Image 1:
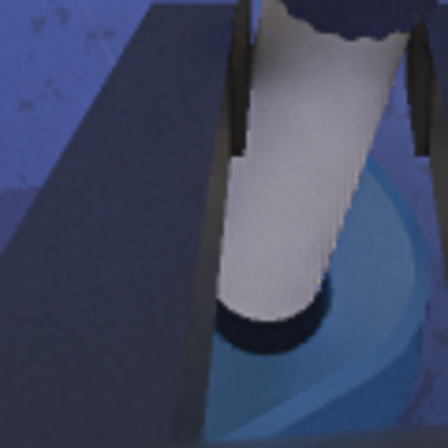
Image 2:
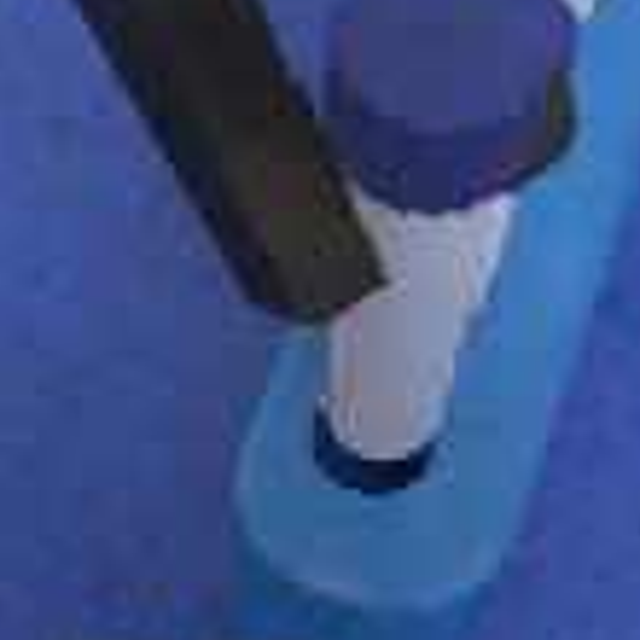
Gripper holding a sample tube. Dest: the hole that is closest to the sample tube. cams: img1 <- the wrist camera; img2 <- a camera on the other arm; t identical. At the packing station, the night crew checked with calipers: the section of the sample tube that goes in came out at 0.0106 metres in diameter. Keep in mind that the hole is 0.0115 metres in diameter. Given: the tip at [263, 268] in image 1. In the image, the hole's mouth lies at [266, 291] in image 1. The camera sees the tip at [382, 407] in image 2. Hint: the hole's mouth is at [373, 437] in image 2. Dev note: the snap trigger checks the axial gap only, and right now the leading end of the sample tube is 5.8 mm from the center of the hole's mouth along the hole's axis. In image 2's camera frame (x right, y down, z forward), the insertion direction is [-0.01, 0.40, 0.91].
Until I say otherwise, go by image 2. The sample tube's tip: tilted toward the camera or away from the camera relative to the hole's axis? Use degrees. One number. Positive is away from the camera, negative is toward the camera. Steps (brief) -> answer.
If it were straight, the sample tube would be seen about 30° from end-on
It's seen about 20° from end-on
Its top leans 30 - 20 = 10° toward the camera, so its tip points away from the camera
=> 10

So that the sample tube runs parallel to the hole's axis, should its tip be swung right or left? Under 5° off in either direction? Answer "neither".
neither
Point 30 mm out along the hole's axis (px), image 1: [256, 170]
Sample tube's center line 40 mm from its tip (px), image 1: [328, 43]
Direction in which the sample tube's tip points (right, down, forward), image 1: [-0.14, 0.55, 0.83]
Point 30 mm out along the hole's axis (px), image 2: [413, 254]
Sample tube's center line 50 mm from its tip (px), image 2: [428, 135]
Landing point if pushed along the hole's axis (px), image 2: [375, 438]
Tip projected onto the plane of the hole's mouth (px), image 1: [265, 289]

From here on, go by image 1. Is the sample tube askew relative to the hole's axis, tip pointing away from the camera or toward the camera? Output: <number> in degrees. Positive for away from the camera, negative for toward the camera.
-4
